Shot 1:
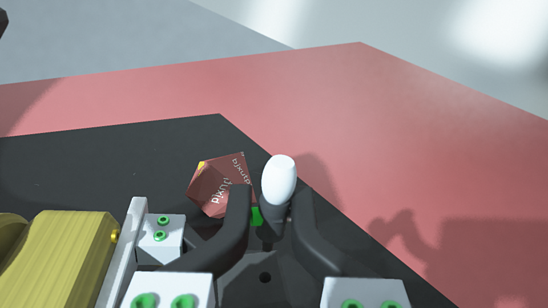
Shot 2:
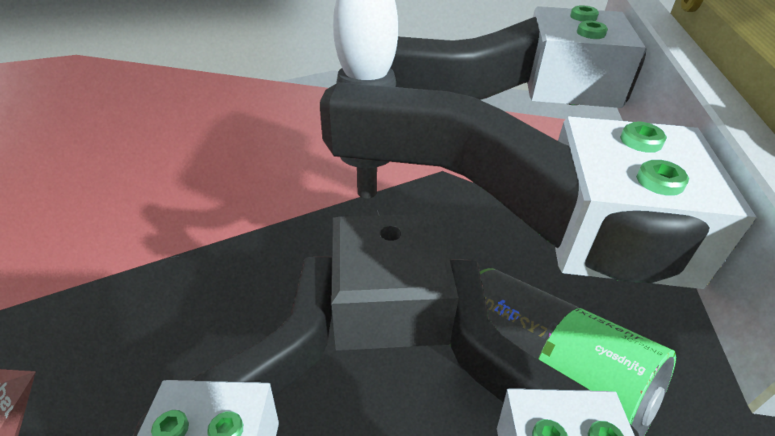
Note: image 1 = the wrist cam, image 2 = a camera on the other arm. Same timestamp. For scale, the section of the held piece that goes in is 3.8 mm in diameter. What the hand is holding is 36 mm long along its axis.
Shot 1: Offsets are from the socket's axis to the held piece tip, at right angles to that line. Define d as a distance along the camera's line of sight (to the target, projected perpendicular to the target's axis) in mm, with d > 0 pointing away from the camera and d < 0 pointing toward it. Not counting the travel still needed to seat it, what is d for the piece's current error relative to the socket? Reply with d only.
4.8

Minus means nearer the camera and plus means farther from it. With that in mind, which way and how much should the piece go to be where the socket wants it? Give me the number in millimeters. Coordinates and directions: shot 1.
-4.8 mm

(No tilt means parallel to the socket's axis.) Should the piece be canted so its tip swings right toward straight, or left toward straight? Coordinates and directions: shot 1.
Right

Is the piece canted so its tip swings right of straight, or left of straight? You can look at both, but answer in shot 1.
Left
